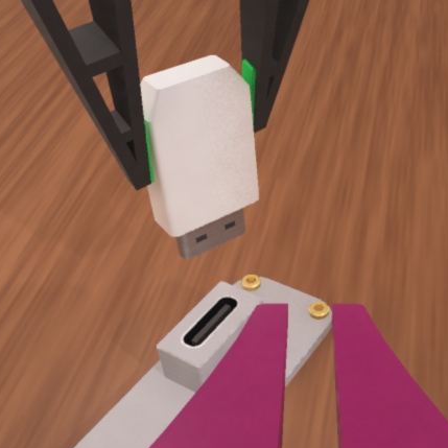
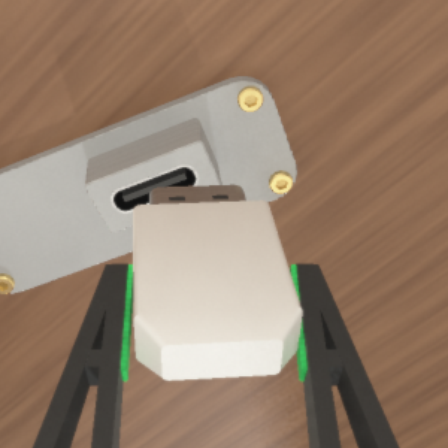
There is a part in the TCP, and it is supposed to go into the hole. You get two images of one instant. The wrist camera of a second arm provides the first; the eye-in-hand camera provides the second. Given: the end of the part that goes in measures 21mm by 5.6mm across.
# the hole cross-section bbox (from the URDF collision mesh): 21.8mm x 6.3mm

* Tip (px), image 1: (212, 241)
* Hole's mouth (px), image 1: (211, 320)
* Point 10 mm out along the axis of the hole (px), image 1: (206, 296)
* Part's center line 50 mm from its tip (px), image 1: (187, 75)
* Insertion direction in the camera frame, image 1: [0.02, 0.71, 0.70]
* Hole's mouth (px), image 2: (154, 189)
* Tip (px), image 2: (196, 196)
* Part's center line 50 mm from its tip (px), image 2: (221, 356)
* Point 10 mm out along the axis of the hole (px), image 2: (155, 210)
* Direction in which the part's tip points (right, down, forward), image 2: [-0.08, -0.57, 0.82]
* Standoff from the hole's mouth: 19.1 mm
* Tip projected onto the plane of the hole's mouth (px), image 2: (191, 155)
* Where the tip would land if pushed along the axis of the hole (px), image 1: (220, 290)

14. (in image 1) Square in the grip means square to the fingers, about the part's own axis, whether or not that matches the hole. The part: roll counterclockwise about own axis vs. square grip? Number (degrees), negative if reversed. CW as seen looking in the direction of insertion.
0

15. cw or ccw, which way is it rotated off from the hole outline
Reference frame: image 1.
cw

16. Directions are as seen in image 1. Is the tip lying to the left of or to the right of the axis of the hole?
Right

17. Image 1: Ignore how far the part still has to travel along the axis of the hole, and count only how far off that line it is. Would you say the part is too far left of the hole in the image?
No

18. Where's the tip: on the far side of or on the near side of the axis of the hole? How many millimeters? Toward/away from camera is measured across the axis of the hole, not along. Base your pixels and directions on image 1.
Far side, 12.3 mm

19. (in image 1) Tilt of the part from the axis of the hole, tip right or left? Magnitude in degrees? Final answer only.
0 degrees
